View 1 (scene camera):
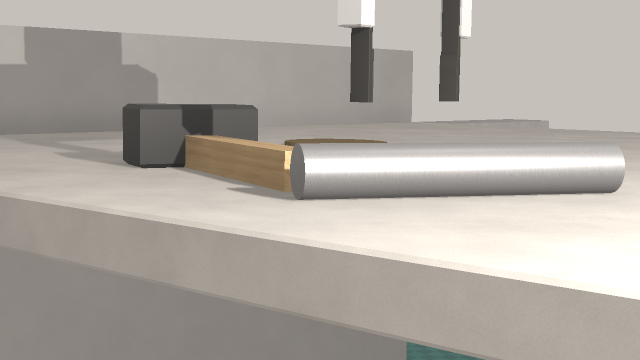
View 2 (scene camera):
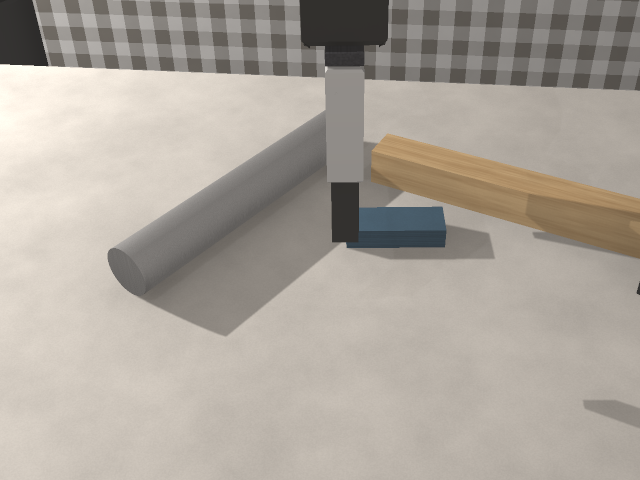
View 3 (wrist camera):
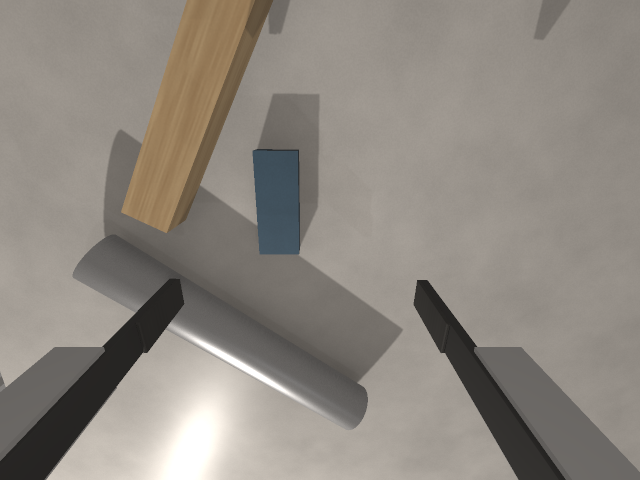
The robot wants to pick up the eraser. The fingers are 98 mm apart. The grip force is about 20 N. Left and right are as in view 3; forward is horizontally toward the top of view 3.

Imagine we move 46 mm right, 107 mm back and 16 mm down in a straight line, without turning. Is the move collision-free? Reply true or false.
true
